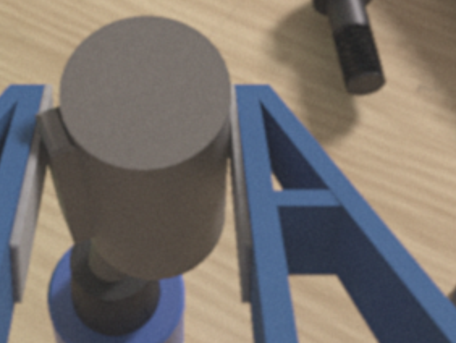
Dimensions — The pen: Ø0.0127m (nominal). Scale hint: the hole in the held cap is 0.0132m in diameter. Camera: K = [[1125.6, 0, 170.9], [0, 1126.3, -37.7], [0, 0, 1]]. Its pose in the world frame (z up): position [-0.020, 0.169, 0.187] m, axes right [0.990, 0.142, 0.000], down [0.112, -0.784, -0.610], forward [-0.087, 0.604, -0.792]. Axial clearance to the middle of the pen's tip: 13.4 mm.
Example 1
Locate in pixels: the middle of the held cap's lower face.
[155, 212]

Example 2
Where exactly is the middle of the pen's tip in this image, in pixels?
[109, 233]

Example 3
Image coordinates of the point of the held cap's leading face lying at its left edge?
[86, 218]

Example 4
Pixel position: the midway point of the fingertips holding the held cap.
[140, 108]

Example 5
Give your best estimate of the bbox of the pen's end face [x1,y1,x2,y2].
[95, 219, 124, 247]

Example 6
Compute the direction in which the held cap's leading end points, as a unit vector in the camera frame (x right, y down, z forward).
[0.02, 0.56, 0.83]

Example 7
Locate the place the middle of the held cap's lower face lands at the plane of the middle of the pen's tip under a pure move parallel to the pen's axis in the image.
[157, 258]

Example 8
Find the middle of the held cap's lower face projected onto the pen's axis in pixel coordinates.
[105, 185]

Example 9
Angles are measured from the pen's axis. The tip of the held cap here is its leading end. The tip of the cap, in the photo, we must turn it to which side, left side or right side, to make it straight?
left

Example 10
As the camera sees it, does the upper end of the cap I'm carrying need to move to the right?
Yes

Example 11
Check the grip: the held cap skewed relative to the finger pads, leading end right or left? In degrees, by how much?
1.3° right

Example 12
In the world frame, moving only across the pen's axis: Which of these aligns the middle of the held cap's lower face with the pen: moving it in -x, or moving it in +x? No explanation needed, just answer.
-x

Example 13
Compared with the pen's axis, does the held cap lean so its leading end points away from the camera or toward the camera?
away

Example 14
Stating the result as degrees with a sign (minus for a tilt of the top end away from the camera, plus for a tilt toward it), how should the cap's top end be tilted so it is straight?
-3.4°

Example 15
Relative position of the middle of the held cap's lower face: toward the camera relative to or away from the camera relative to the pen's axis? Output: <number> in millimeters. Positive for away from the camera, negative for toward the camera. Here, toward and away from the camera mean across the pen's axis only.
-4

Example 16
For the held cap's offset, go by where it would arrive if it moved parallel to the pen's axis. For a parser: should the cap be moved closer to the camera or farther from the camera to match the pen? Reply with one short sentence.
It should be moved farther from the camera.

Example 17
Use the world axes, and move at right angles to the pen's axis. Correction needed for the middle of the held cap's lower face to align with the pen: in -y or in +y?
+y

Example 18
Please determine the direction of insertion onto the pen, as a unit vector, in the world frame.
[0.00, 0.00, -1.00]

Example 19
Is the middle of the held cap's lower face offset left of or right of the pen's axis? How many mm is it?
6 mm right

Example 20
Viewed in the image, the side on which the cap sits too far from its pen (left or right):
Right

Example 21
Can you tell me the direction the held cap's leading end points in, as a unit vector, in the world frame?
[0.01, 0.06, -1.00]

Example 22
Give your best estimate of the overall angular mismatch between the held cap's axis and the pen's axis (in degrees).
3.8
